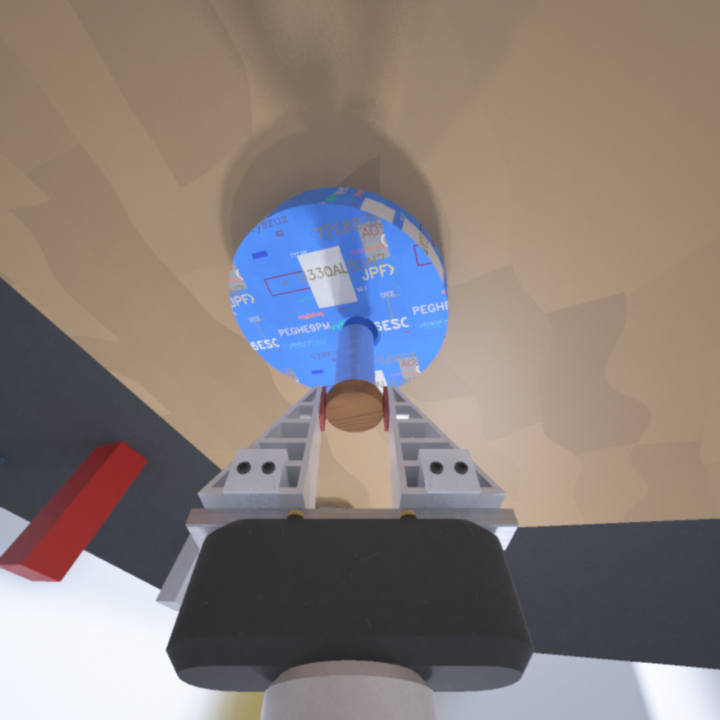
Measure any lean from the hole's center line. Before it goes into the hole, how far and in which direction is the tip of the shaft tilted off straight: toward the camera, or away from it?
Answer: 6° away from the camera
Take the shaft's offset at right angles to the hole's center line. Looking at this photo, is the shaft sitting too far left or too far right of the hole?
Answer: It's sitting too far left.
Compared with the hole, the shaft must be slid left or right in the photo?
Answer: Right
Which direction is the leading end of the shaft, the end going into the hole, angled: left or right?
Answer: left
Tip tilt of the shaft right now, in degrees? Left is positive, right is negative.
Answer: +9°
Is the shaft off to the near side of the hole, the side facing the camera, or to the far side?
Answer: near
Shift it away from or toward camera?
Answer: Away
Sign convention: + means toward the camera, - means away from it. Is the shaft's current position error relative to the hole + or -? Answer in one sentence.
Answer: The error is +.
